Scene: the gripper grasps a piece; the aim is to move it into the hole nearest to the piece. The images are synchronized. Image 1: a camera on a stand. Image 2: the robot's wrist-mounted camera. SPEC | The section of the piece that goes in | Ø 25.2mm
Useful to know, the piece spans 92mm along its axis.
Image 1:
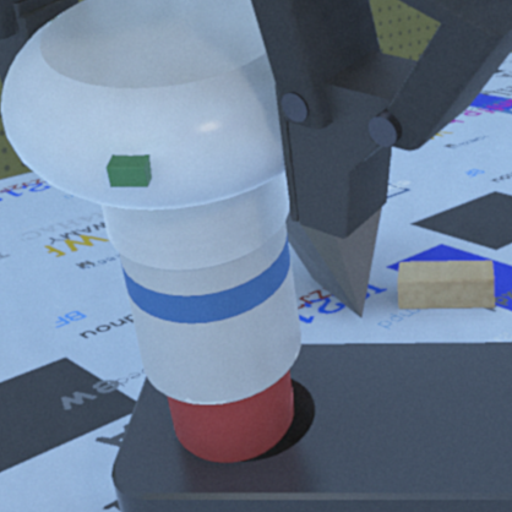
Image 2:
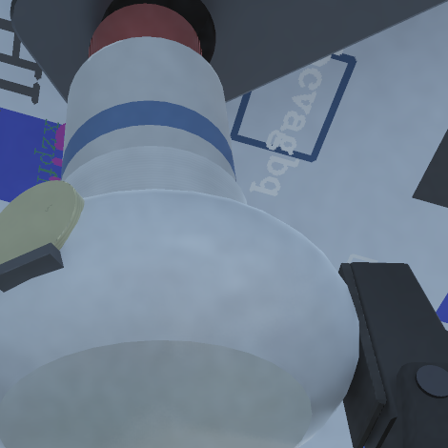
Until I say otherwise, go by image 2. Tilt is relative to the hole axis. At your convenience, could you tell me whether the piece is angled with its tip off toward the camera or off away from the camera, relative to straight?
Toward
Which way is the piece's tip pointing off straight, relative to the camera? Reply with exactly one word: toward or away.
toward
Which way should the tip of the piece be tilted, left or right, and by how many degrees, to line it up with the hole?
Right, 3 degrees
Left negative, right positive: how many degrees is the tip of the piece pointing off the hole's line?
-3°
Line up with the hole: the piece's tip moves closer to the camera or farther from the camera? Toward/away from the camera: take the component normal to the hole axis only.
Closer
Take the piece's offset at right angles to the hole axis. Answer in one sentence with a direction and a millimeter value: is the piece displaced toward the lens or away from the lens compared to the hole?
It is displaced 3 mm away from the lens.
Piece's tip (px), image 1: [235, 417]
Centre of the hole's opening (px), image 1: [255, 415]
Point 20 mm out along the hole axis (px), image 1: [243, 342]
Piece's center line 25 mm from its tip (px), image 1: [219, 329]
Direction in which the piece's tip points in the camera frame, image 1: [0.03, 0.84, 0.55]
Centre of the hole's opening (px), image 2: [157, 40]
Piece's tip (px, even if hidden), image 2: [145, 55]
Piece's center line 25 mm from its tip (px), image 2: [147, 121]
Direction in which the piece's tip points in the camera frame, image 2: [-0.04, -0.75, 0.67]
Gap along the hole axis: 1 mm
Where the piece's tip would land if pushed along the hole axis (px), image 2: [145, 53]
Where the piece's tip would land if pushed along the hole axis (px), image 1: [235, 420]
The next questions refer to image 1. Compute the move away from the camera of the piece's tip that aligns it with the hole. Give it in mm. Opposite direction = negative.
0
